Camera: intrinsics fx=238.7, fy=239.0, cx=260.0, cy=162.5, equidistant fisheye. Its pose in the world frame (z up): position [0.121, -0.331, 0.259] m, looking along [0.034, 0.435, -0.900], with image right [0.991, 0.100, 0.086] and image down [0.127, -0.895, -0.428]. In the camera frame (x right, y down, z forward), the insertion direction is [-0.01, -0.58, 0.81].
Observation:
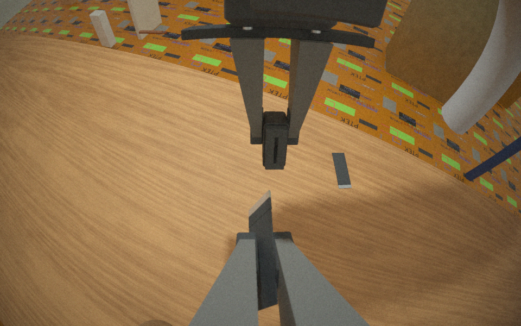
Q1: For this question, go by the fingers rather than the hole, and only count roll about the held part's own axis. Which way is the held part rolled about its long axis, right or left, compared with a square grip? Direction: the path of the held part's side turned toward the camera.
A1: Right
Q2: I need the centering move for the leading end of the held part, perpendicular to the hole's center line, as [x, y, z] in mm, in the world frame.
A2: [10.4, 0.9, 0.5]
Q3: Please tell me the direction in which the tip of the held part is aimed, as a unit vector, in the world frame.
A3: [-0.09, 0.93, -0.37]
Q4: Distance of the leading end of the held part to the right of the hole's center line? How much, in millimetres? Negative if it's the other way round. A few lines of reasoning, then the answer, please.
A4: Tip at (258,201), hole at (275,151)
Gap along the axis ≈ 43.3 mm
Pushed straight in, it lands at (258,150)
Its miss has a component of 17.2 px left
Scale that way ≈ 1.65 px/mm
Offset = 17.2 / 1.65 = 10.4 mm
Final answer: -10.4
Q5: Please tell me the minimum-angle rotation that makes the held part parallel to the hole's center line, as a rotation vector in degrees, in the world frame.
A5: [-8, -1, -2]
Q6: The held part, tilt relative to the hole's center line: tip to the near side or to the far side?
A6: Near side
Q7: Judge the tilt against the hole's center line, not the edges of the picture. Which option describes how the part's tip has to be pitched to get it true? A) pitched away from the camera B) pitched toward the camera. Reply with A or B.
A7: A
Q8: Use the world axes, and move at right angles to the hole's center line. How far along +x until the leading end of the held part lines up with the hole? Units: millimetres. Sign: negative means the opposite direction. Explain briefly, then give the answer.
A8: Move right ≈ 10.4 mm, along [0.98, 0.14, 0.14]
Move to the far side ≈ 1.2 mm, along [0.19, -0.47, -0.86]
x: 10.4 × 0.98 + 1.2 × 0.19 = 10.4 mm
Final answer: 10.4
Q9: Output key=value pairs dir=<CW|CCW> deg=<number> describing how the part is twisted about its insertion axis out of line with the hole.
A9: dir=CW deg=30
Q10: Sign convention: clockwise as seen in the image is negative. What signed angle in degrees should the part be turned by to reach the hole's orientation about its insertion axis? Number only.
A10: 30
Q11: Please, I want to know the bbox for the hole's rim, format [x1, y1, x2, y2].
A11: [273, 137, 278, 163]
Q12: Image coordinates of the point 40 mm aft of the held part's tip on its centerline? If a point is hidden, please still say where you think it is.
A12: (261,284)
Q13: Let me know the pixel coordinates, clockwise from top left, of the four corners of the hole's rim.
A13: (274,137), (278,137), (276,163), (273,163)
